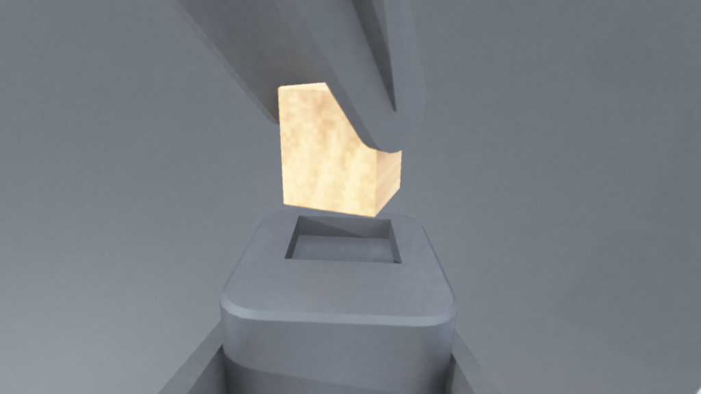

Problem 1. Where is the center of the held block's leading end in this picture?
(345, 196)
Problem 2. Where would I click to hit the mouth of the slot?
(344, 236)
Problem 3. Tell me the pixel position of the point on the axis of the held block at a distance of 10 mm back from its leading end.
(345, 152)
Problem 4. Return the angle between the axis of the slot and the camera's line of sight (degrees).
65
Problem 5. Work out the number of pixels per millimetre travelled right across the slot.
4.5
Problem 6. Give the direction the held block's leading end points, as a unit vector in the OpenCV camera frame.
[-0.01, 0.95, 0.32]
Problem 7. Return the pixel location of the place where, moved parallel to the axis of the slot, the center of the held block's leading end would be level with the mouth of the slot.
(343, 230)
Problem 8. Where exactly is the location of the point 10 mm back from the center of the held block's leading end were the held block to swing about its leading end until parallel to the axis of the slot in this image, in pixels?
(347, 152)
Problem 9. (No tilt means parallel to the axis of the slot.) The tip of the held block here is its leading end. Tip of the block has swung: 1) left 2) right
2
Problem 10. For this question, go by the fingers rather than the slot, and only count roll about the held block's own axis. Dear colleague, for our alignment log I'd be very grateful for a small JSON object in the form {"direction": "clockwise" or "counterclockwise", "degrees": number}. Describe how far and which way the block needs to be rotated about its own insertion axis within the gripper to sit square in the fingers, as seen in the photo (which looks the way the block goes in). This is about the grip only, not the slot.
{"direction": "clockwise", "degrees": 23}
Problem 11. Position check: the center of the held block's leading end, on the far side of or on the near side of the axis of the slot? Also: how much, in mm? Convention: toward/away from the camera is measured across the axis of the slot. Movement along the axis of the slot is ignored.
3.1 mm to the far side
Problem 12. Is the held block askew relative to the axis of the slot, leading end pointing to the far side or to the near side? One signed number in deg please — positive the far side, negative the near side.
0
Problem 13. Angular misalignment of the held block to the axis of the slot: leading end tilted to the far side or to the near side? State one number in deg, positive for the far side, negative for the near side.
0
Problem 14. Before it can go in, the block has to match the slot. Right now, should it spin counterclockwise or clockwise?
counterclockwise
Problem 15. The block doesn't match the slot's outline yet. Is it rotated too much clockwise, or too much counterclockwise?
It's rotated too much clockwise.
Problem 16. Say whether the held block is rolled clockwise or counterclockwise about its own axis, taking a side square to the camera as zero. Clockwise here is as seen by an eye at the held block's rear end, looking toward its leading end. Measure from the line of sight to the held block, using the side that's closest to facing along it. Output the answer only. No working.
clockwise
